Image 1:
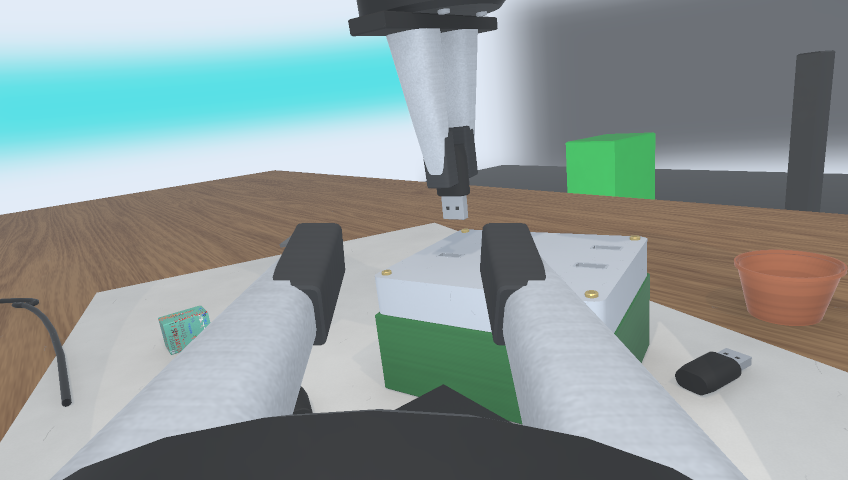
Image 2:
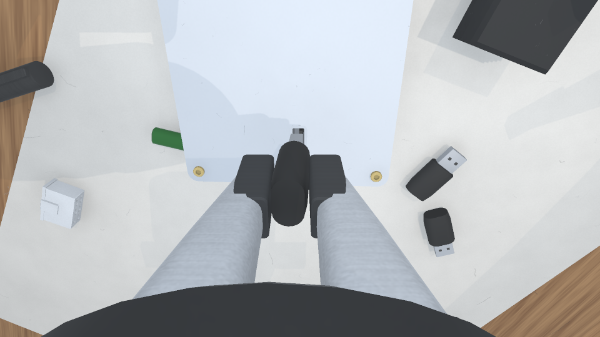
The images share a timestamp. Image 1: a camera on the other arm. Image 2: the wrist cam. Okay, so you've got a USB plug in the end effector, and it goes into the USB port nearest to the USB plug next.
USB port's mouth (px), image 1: (450, 255)
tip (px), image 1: (455, 218)
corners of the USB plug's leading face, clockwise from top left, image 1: (443, 219), (447, 217), (468, 217), (464, 219)
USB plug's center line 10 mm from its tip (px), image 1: (454, 198)
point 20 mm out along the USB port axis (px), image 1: (446, 217)
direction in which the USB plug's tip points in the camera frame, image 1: [0.10, 0.96, 0.26]
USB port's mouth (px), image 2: (298, 141)
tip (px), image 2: (296, 148)
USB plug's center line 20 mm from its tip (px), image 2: (292, 175)
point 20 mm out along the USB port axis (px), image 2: (295, 163)
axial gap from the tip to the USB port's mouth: 19.7 mm
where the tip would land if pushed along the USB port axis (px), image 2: (300, 129)
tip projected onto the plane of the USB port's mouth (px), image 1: (459, 256)
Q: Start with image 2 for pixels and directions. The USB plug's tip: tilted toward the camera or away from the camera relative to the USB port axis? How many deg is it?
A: 0 degrees
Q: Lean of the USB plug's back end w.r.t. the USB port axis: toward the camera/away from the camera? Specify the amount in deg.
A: 0 degrees
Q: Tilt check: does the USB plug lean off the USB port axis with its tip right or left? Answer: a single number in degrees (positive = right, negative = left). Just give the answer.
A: 0
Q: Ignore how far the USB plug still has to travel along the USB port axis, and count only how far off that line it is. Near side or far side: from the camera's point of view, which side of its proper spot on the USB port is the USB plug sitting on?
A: Near side
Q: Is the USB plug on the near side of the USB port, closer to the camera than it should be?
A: Yes
